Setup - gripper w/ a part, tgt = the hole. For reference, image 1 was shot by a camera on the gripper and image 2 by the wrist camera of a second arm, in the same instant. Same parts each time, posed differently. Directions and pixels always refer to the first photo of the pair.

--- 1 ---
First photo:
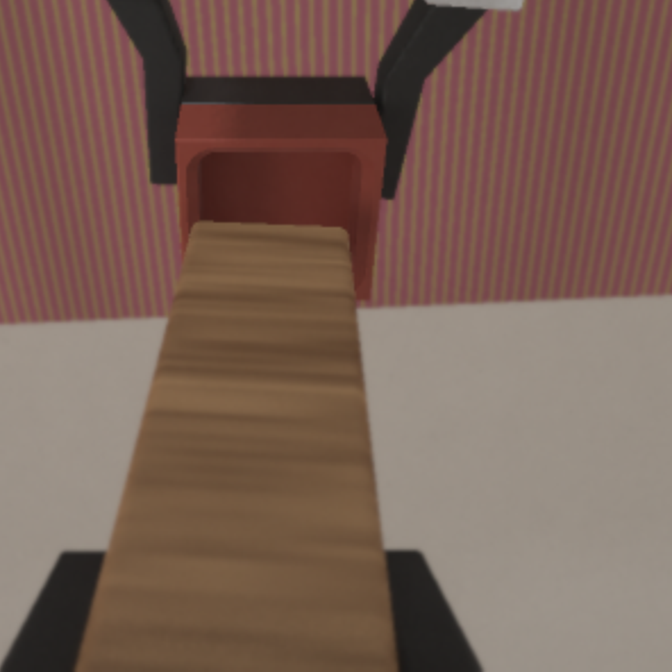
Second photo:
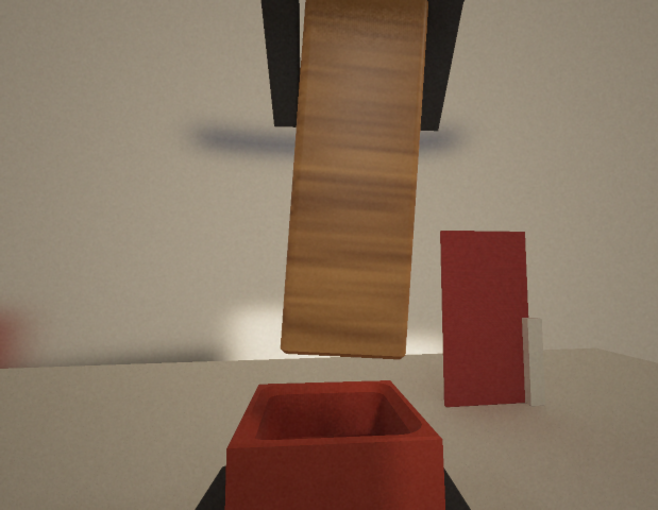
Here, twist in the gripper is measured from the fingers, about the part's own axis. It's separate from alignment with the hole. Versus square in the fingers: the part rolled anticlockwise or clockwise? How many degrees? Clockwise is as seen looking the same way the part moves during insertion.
0°
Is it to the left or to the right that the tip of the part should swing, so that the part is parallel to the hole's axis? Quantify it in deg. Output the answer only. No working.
4° left
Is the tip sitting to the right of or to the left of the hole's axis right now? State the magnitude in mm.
2.5 mm left
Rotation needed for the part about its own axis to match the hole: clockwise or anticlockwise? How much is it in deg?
0°
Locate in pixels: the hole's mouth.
(279, 226)
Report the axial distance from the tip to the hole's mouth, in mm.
13.2

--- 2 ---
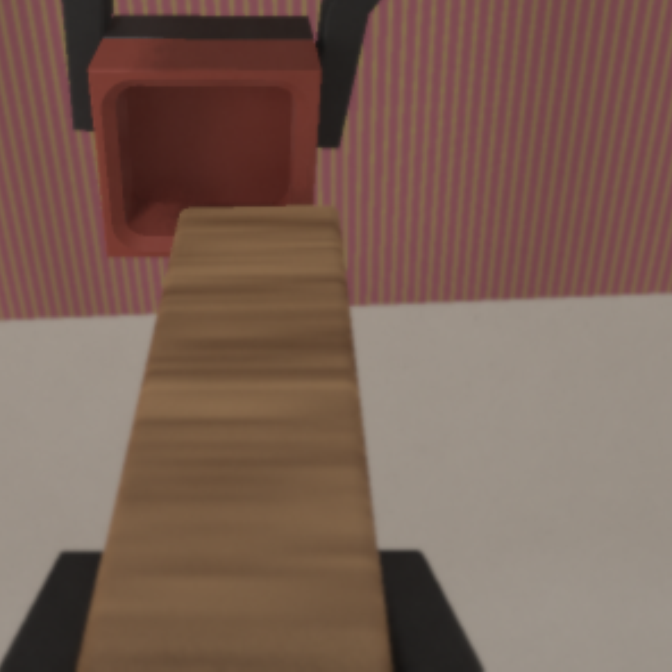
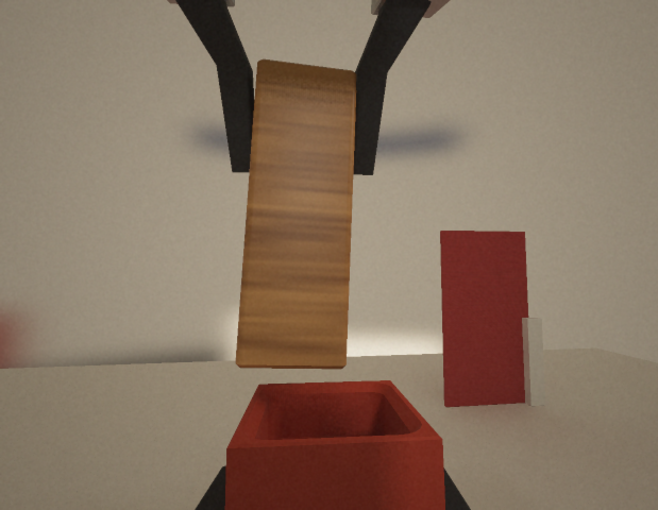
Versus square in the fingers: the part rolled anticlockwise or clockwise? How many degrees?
4° anticlockwise
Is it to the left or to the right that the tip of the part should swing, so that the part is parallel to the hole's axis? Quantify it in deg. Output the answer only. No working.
3° left
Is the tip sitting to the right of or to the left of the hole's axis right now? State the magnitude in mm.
9.7 mm right
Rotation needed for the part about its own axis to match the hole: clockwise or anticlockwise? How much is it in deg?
4° clockwise
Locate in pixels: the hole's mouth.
(206, 171)
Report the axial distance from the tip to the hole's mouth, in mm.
7.5

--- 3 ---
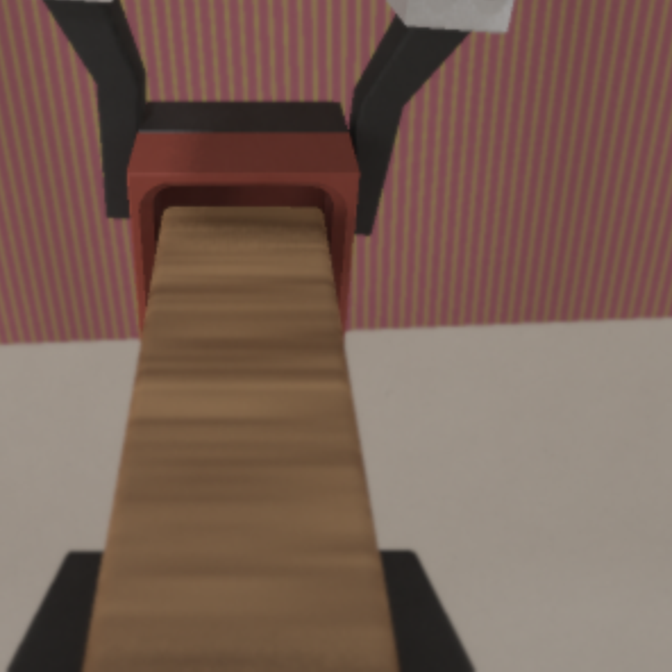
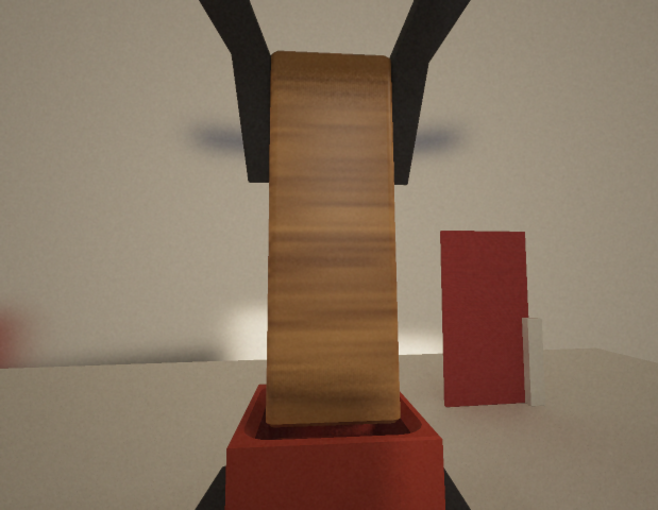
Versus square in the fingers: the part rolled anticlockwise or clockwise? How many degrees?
0°
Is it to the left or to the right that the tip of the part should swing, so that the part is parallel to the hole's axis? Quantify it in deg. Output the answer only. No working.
0°
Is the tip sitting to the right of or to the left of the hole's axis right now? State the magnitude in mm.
0.0 mm
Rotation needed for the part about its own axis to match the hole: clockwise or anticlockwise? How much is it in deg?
0°
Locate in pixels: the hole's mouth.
(242, 267)
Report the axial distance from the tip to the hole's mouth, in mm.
0.1

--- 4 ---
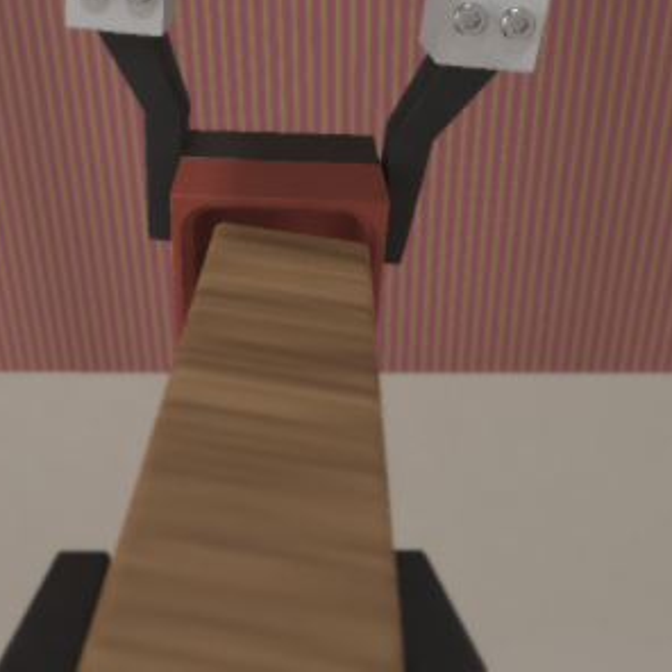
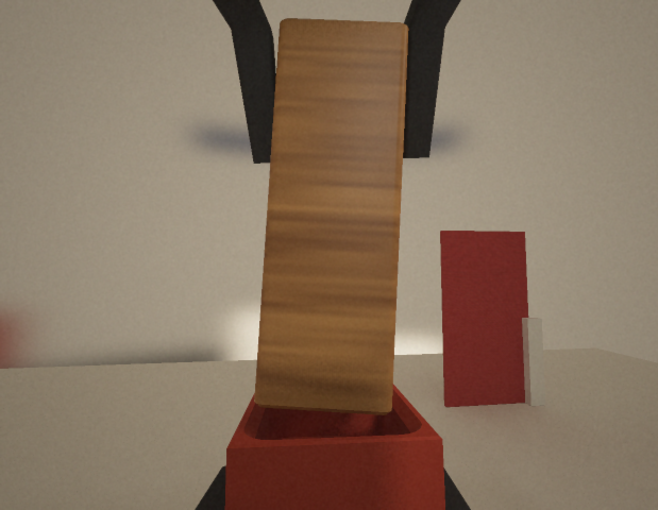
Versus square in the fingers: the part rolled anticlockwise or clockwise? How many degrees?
6° clockwise
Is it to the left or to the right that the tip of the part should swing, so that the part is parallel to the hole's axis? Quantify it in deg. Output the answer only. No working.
3° left
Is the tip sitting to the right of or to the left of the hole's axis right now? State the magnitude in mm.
1.2 mm right
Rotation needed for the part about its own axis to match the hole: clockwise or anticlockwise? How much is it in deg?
5° anticlockwise
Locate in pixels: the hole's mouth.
(276, 289)
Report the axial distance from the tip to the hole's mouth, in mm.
3.9

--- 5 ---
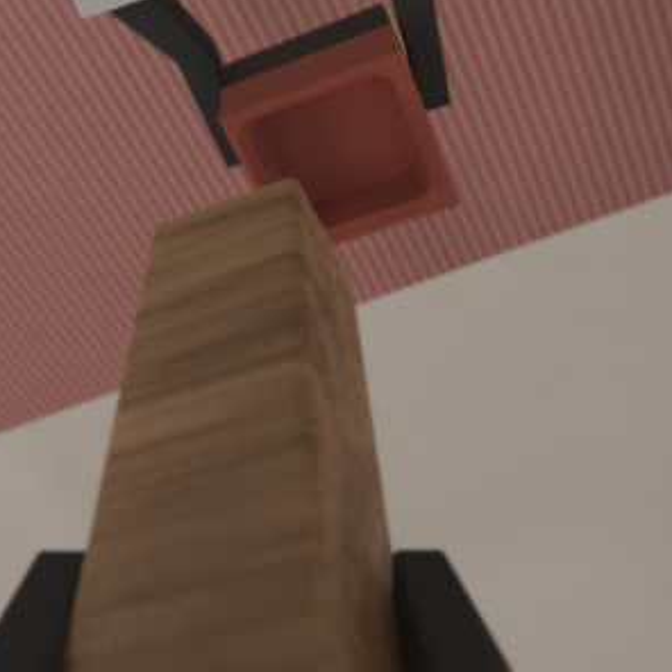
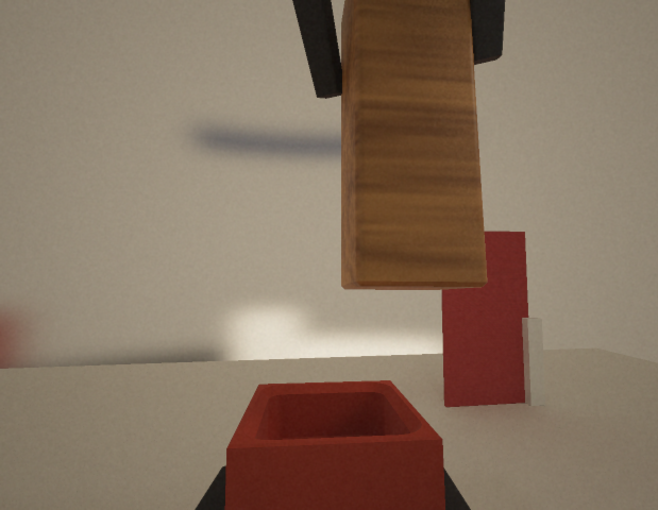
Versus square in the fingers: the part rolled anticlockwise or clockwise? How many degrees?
25° anticlockwise
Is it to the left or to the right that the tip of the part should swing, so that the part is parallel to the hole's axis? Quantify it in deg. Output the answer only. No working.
0°
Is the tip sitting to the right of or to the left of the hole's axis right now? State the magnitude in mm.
17.1 mm left
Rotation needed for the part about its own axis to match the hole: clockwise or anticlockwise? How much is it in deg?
1° clockwise
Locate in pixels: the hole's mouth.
(342, 164)
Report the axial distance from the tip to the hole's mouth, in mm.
25.8

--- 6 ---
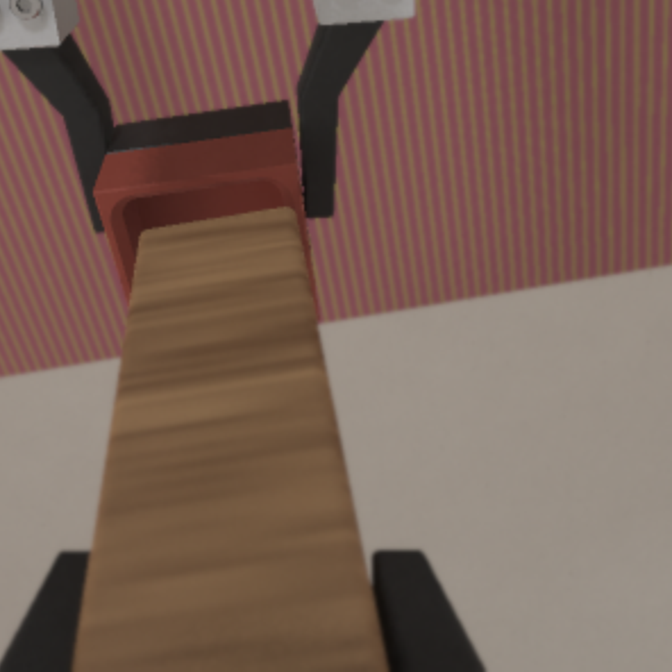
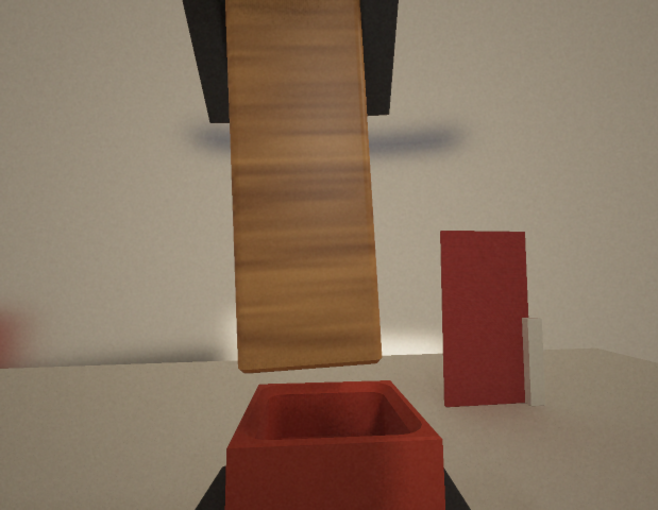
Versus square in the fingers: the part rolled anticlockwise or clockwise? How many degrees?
9° anticlockwise
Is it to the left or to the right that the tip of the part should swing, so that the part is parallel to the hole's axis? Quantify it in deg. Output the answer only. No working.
2° right
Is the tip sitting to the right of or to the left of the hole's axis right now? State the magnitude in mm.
3.2 mm right
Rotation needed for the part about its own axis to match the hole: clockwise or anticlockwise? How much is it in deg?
0°
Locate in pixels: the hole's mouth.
(212, 260)
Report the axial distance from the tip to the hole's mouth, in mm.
12.3
